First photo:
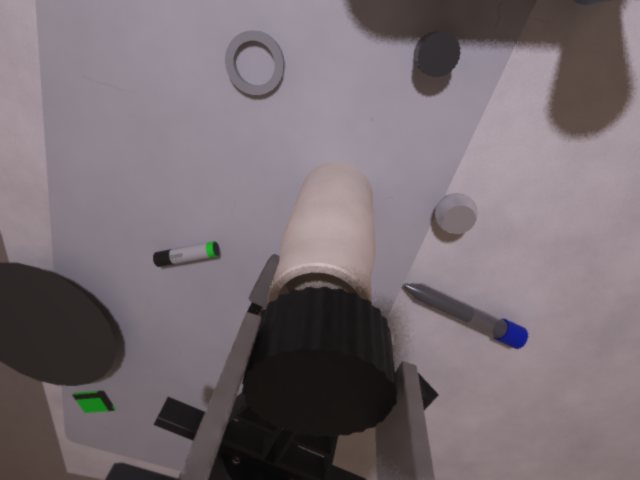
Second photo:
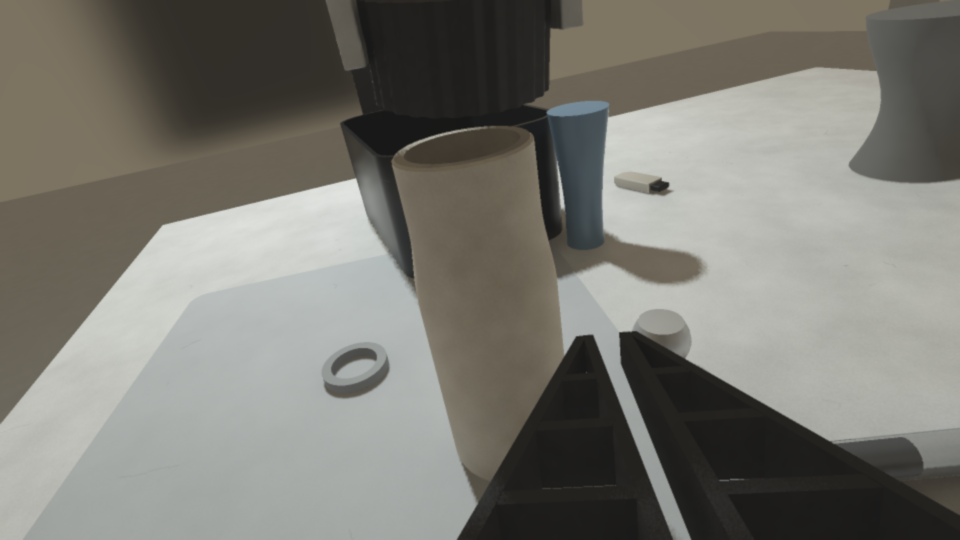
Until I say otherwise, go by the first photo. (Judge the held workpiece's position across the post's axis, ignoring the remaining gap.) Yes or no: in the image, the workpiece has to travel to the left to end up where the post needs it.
Yes
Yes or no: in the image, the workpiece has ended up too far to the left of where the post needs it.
No
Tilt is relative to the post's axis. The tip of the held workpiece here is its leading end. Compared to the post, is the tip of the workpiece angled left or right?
Left.
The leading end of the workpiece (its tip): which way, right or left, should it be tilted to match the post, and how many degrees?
Right, 3°
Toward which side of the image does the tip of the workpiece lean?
Left
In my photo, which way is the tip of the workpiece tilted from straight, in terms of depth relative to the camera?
Toward the camera
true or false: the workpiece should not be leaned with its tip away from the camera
false
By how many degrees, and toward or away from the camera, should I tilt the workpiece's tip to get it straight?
8 degrees, away from the camera.
